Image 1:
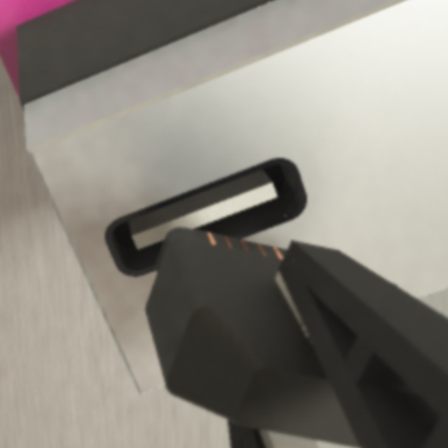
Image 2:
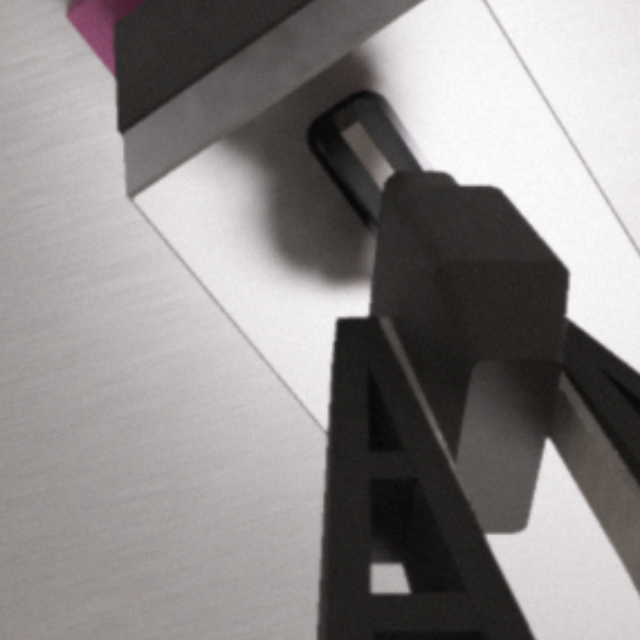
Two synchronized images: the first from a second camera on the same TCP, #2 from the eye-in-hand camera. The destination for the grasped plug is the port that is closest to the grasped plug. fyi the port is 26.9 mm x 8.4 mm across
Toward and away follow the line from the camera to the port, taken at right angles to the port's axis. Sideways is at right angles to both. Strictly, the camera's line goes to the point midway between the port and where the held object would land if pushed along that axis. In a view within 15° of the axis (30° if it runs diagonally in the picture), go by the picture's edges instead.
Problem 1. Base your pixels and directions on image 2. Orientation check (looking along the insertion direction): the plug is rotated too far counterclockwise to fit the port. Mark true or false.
False

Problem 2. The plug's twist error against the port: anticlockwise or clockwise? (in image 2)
The twist error is clockwise.

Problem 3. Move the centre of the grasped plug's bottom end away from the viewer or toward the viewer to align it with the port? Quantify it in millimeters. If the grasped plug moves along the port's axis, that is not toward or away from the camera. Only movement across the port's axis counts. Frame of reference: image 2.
Toward, 4 mm

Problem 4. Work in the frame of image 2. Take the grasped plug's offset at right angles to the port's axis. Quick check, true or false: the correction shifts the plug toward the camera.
True

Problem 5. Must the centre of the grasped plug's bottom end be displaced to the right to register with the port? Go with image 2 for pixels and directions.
Yes

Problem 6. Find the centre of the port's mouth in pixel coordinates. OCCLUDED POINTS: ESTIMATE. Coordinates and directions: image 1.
(204, 219)

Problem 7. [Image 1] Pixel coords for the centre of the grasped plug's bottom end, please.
(254, 269)

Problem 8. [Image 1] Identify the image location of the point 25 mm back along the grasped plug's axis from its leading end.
(317, 387)

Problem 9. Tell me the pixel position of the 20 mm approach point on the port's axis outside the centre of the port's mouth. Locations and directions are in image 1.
(240, 292)

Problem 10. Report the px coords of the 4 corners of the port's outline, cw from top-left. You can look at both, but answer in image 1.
(106, 228), (287, 159), (304, 209), (127, 275)

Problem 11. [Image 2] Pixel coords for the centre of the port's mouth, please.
(397, 195)

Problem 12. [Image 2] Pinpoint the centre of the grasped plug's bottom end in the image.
(406, 276)

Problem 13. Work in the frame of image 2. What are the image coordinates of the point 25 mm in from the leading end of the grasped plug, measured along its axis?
(484, 420)

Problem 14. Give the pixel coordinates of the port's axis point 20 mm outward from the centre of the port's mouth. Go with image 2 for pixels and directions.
(451, 282)

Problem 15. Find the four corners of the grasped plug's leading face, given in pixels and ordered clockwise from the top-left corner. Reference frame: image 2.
(384, 169), (458, 168), (427, 374), (359, 375)

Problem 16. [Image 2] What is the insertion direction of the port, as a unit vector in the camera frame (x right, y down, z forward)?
[-0.01, -0.41, 0.91]

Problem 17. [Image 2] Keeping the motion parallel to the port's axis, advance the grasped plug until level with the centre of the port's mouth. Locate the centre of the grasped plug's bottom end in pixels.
(383, 233)

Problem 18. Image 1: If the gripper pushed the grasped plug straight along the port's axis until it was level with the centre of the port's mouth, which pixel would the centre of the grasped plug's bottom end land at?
(235, 233)
